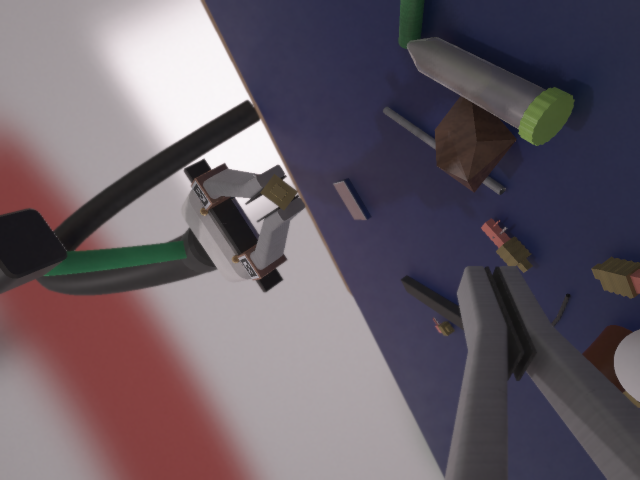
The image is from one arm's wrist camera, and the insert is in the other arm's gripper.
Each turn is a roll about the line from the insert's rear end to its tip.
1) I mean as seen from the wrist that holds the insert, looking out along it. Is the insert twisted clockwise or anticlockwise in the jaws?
clockwise
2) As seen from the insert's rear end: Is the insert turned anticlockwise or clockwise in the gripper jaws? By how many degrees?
clockwise, 21°
